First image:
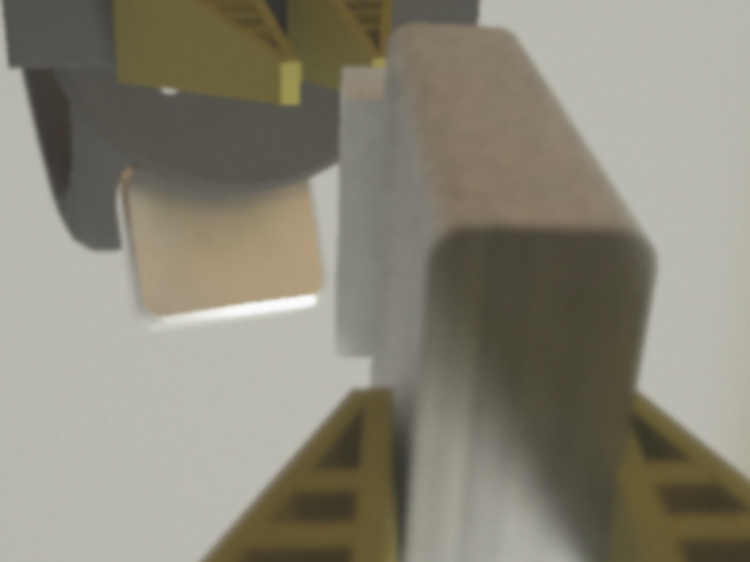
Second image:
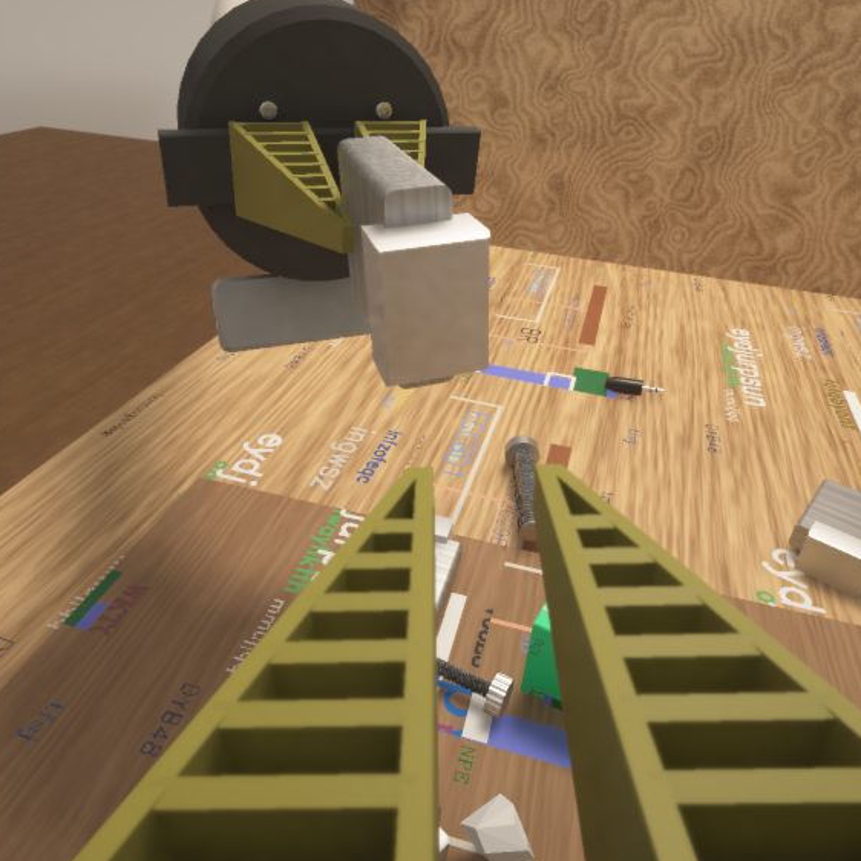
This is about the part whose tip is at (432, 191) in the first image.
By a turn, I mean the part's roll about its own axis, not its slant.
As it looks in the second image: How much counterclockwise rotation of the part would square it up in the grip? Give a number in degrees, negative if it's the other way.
-5.1

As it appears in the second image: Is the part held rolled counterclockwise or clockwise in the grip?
counterclockwise

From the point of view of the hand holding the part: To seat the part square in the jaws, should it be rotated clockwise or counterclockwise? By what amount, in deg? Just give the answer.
counterclockwise, 5.1°
